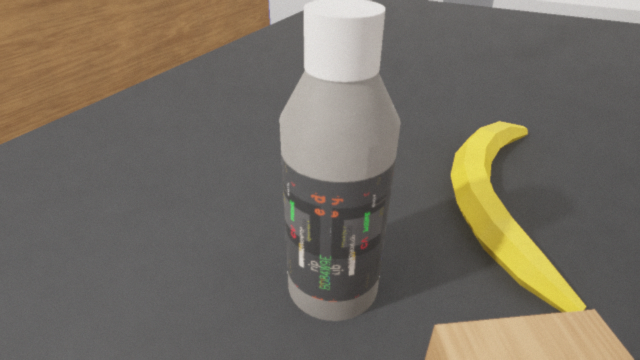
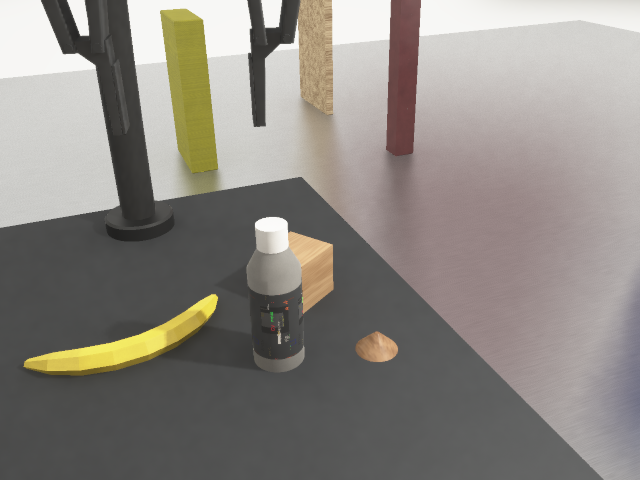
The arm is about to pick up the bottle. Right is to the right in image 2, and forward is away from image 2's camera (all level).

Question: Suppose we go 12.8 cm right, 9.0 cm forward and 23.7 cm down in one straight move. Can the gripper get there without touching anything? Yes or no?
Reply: Yes
